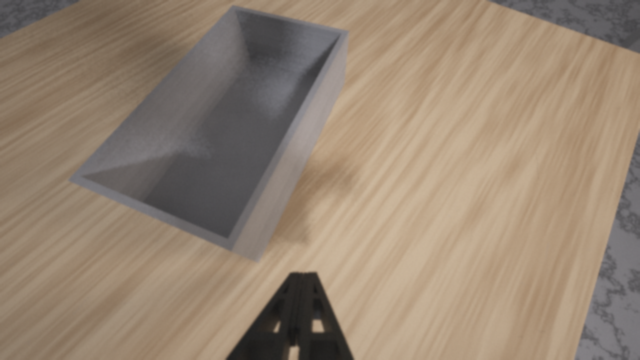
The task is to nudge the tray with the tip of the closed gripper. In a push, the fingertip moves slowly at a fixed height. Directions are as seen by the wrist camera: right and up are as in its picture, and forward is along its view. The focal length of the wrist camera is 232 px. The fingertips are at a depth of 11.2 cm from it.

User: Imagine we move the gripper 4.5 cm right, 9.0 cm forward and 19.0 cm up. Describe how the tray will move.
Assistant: It slides along with almost no turn.

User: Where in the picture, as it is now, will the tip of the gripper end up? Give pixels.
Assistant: (362, 16)

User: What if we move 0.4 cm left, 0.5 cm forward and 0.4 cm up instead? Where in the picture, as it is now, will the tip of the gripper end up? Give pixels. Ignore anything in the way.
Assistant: (295, 268)

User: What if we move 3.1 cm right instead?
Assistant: (367, 279)

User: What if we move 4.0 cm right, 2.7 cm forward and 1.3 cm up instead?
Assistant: (374, 239)

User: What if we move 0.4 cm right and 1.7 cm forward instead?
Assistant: (313, 266)
